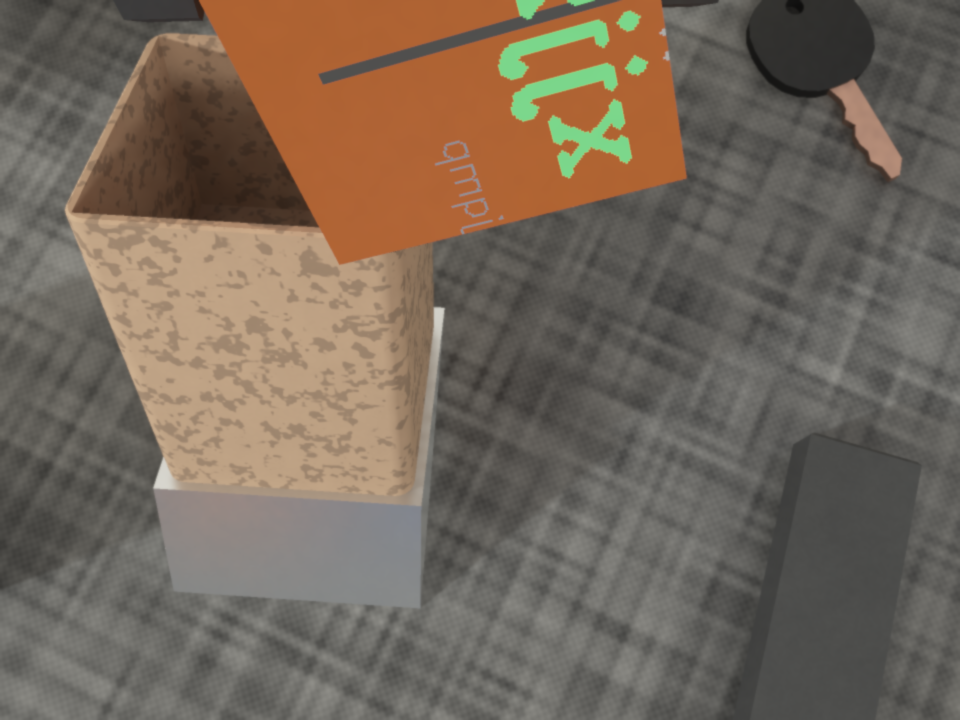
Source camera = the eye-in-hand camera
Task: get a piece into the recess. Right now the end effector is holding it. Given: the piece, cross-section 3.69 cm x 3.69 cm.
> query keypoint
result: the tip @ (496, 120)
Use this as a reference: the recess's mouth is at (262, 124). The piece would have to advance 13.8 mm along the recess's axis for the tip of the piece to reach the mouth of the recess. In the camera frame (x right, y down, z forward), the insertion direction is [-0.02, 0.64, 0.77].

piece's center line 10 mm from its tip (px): (472, 45)
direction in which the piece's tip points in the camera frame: [0.27, 0.63, 0.73]
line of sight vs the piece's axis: 56 deg
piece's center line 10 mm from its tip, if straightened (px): (499, 43)
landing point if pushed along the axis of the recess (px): (492, 211)
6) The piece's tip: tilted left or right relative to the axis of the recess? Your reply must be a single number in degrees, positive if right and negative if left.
+17
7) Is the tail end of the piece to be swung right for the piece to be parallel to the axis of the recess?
yes
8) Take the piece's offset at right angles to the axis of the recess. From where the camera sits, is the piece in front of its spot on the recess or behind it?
in front
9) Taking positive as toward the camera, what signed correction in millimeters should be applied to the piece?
-21 mm
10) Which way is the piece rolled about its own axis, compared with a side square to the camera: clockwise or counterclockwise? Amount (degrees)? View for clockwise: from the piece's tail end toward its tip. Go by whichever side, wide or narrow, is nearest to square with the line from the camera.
clockwise, 6 deg
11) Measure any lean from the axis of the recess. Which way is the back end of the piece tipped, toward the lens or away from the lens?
Away from the lens
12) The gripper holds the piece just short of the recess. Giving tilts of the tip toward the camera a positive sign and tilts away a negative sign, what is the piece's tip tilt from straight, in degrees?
+3°
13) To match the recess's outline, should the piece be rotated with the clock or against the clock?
with
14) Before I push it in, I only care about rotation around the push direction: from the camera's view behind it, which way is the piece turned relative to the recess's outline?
Counterclockwise
